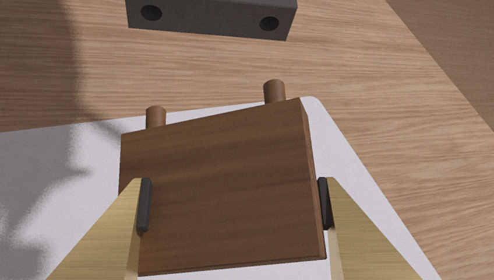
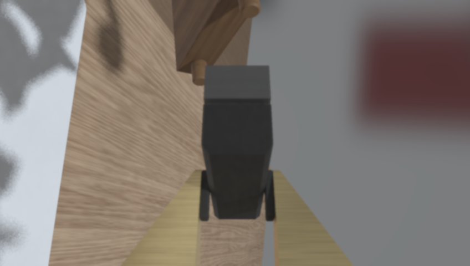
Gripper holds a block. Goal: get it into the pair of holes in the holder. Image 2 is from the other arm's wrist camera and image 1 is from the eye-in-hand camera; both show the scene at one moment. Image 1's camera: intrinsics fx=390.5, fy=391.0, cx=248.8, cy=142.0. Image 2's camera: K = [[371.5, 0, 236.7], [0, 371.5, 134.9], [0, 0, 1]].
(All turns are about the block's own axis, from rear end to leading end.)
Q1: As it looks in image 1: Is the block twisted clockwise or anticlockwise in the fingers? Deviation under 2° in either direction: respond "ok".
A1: anticlockwise
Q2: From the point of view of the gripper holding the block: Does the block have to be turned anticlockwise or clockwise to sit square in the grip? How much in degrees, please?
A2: clockwise, 19.8°
